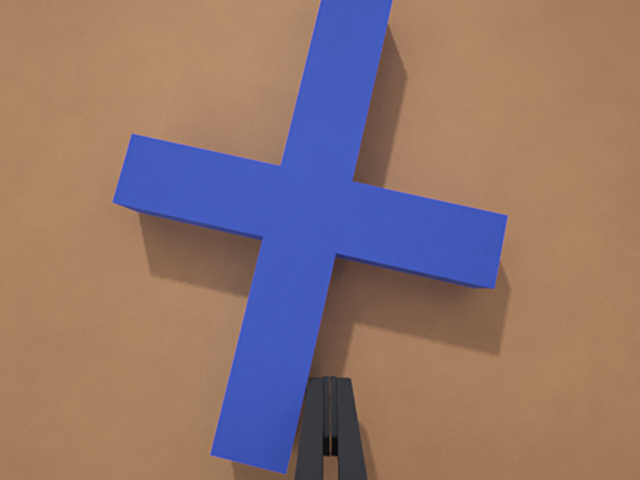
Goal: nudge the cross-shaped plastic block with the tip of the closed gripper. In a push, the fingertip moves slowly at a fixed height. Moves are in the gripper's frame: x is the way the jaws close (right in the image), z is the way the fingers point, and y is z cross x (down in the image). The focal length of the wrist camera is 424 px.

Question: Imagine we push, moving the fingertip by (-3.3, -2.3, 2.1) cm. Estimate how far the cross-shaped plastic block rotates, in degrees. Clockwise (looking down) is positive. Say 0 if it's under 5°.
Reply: 28

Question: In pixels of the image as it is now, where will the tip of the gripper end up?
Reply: (226, 288)
